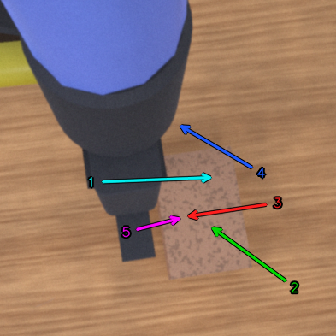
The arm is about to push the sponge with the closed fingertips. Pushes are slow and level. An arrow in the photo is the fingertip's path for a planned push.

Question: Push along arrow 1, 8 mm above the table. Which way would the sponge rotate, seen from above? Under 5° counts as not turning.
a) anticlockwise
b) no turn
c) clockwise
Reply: c
